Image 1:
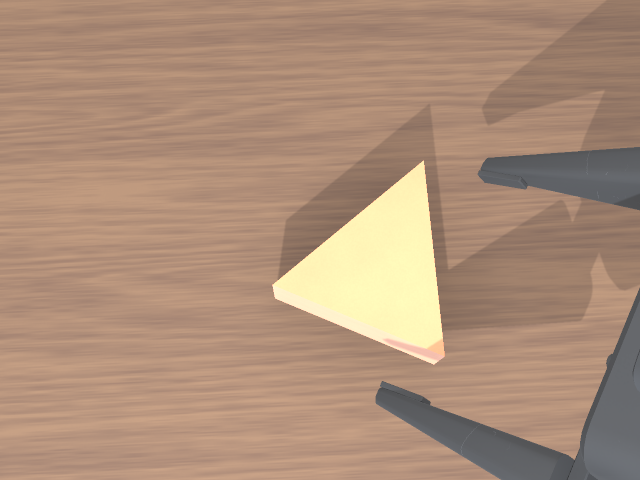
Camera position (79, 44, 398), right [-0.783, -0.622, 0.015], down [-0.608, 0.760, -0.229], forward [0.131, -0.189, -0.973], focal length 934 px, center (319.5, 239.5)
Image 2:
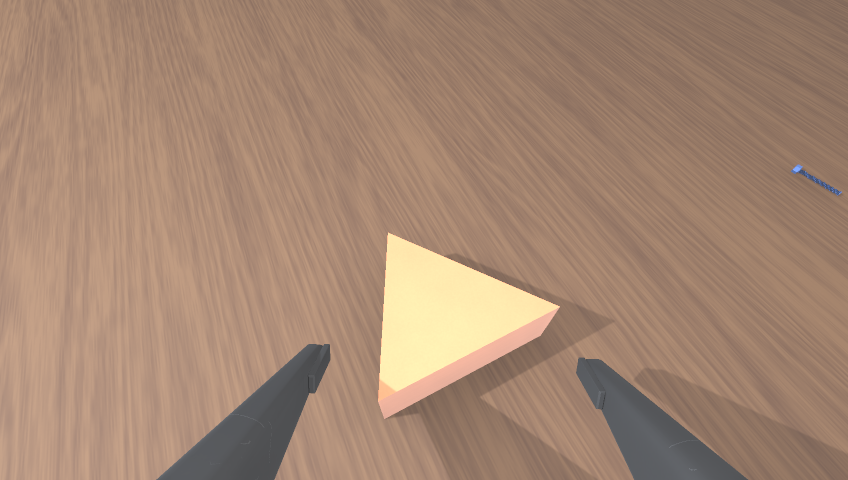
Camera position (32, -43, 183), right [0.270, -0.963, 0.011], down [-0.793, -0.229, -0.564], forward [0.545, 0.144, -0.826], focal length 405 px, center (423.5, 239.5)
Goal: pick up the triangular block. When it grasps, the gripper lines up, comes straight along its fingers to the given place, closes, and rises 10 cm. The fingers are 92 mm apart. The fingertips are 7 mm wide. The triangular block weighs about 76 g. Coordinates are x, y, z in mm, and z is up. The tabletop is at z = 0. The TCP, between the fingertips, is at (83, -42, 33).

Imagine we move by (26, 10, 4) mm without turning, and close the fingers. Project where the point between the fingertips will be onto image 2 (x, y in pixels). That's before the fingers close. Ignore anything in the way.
(443, 285)

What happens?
The fingers miss it, and close on air.

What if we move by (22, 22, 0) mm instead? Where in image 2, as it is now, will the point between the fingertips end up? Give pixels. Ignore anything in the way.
(412, 292)
